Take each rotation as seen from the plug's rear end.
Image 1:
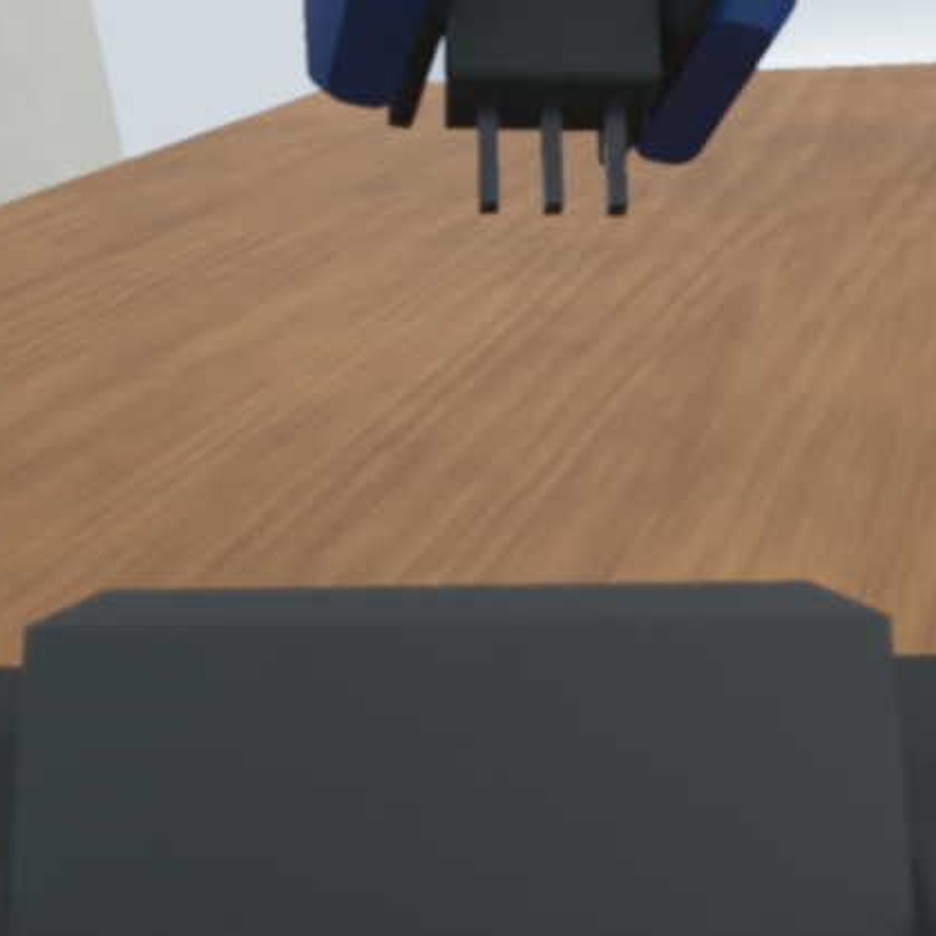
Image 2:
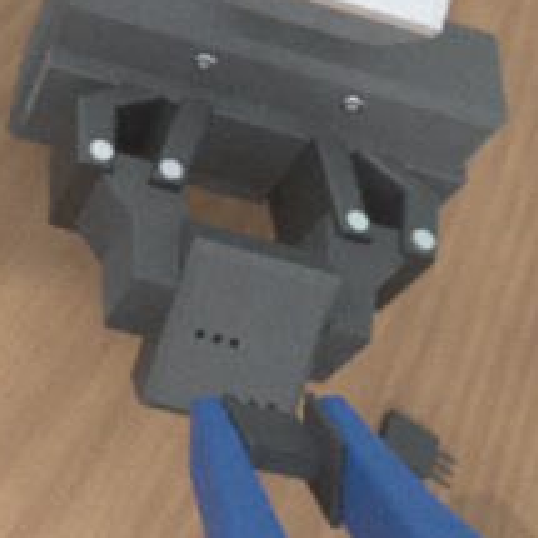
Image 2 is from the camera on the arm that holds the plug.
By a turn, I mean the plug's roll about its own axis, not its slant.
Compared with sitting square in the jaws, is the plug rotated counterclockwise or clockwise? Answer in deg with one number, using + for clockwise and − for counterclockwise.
13
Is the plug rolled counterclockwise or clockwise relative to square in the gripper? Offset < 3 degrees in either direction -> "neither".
Clockwise
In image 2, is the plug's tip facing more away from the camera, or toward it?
Away
